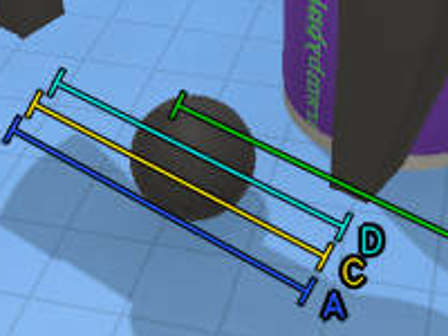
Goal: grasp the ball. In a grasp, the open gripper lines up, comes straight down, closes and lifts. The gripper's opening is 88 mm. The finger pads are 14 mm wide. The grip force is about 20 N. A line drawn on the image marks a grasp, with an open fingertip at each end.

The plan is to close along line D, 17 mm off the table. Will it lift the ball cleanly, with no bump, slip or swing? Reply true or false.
true
